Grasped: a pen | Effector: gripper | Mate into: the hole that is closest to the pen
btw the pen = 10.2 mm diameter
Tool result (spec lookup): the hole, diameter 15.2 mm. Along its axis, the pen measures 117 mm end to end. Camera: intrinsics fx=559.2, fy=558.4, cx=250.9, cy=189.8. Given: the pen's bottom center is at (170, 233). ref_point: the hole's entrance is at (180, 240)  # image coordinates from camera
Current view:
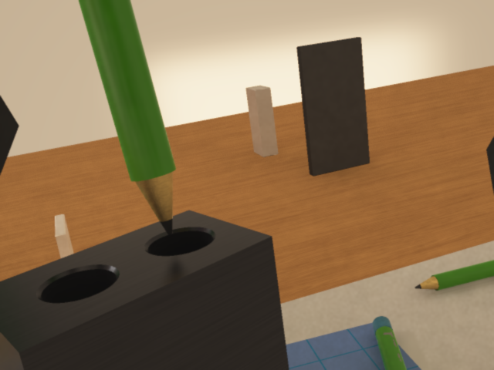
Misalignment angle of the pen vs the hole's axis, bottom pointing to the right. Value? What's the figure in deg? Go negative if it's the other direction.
5
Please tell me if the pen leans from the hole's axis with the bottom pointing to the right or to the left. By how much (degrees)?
5° right
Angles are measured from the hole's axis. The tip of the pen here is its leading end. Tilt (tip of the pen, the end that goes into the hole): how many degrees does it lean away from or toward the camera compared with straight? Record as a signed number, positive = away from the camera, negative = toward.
-6°
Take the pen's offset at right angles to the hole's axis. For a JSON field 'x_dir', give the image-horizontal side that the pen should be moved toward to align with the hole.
right
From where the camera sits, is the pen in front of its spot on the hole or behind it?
in front
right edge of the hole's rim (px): (212, 234)
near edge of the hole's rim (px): (182, 253)
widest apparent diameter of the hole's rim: 66 px
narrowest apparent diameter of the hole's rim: 24 px
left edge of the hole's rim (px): (147, 247)
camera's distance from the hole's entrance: 13.1 cm
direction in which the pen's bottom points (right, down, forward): [0.23, 0.95, 0.22]
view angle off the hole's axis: 69°
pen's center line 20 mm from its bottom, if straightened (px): (153, 147)
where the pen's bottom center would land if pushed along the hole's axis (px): (172, 247)
